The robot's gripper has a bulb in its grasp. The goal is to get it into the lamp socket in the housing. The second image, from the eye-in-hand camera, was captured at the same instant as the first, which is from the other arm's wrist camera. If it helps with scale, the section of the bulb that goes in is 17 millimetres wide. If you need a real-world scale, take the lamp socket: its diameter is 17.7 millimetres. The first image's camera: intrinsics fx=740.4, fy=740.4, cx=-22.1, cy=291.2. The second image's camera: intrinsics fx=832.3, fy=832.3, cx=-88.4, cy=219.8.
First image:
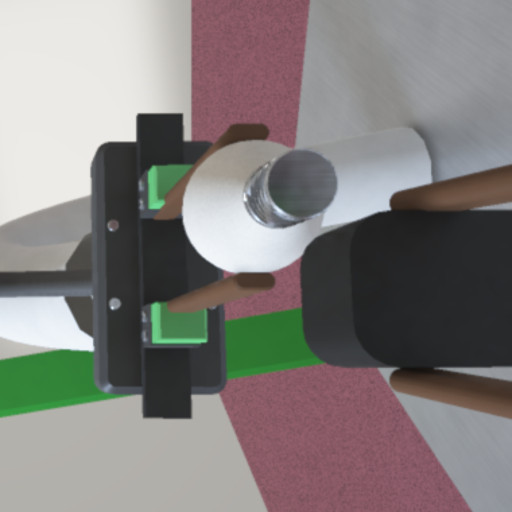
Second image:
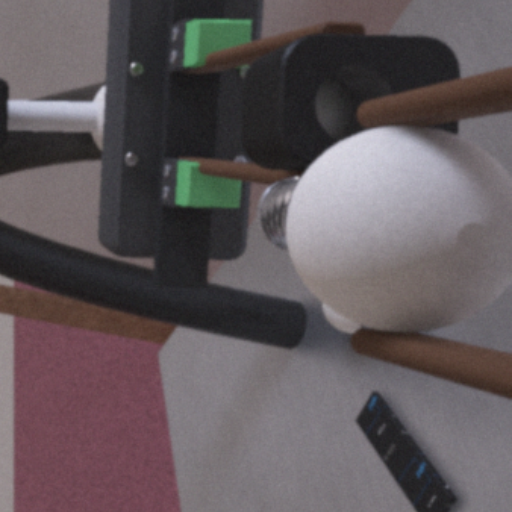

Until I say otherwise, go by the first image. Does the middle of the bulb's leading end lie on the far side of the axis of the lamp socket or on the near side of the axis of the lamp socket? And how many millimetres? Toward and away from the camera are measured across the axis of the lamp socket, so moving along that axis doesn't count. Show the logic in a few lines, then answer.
The first image: leading end at x=302, y=183, lamp socket at x=375, y=294
The second image: leading end at x=290, y=213, lamp socket at x=354, y=104
Let g be the gap along the axis, d the offset away from the first image's camera, and s the offset downward in the first image
s ≈ -28.9 mm
In the first image it looks 9.1 mm out along the axis: 0.48 g - 0.87 d - 0.14 s = 9.1
In the second image it looks -17.8 mm out along the axis: 0.47 g + 0.72 d + 0.52 s = -17.8
Solving: g = 1.6 mm, d = -4.9 mm
So: 4.9 mm to the near side

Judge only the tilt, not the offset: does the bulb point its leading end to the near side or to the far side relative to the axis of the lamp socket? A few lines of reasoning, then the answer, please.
Leading end at x=302, y=183
50 mm back along its center line: x=240, y=213
If it were straight, that would be at x=228, y=225
The difference has a component of 15.0 px to the far side
At about 3.35 px/mm, that's 15.0 / 3.35 = 4.5 mm
Its rear end leans asin(4.5 / 50) = 5° that way, so its leading end points to the near side
So: near side

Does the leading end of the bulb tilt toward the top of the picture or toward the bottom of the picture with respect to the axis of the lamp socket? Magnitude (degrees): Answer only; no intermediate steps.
3 degrees down

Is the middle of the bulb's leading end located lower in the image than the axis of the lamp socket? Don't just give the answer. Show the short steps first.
Leading end at x=302, y=183, lamp socket at x=375, y=294
Gap along the axis ≈ 1.5 mm
Pushed straight in, it lands at x=305, y=181
Its miss has a component of 129.7 px toward the top of the picture
Scale that way ≈ 4.49 px/mm
Offset = 129.7 / 4.49 = 28.9 mm
So: no
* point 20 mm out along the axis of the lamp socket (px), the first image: x=332, y=302
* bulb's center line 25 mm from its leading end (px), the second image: x=354, y=222
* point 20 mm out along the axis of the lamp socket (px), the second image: x=405, y=91
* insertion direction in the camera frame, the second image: [0.01, 0.00, 1.00]
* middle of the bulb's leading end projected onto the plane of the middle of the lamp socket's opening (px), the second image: x=287, y=213

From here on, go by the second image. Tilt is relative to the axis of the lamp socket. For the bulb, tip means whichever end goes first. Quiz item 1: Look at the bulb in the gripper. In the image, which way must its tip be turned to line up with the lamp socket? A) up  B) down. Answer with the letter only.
B

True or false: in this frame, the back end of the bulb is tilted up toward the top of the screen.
False

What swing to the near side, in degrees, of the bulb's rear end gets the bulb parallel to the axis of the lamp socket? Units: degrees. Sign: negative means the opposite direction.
3
